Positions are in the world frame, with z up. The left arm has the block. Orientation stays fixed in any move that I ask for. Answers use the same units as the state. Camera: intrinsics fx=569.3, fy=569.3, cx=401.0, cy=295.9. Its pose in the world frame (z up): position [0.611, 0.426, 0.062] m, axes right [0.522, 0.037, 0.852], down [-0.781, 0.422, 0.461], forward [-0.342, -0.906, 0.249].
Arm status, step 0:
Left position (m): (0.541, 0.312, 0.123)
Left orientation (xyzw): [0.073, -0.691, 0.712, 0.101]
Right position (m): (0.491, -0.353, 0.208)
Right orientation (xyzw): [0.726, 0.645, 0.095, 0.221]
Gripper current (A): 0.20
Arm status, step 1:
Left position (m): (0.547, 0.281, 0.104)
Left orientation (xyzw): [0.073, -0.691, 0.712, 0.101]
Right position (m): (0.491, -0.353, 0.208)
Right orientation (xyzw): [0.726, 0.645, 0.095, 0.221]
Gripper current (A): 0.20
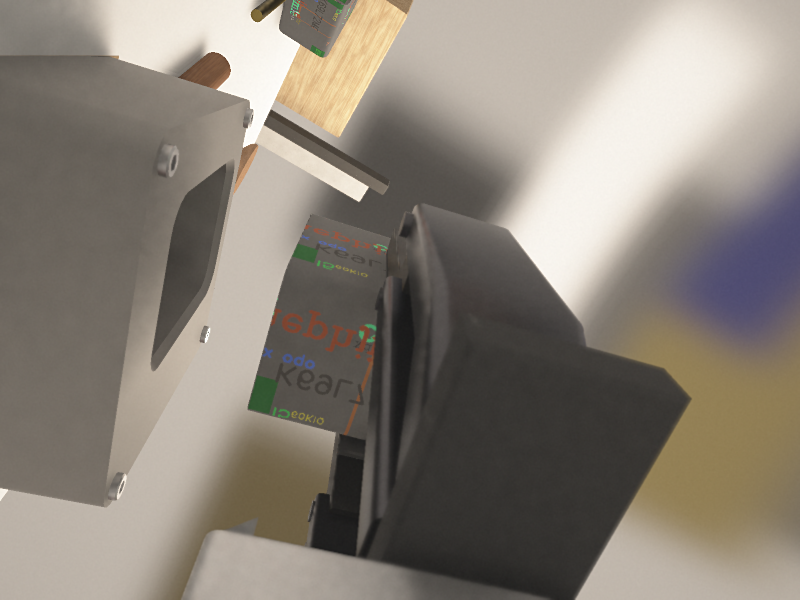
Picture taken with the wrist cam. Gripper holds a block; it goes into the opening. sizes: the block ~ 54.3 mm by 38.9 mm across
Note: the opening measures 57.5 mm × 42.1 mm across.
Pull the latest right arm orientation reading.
[0.726, 0.645, 0.095, 0.221]
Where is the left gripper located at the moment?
(0.547, 0.281, 0.104)
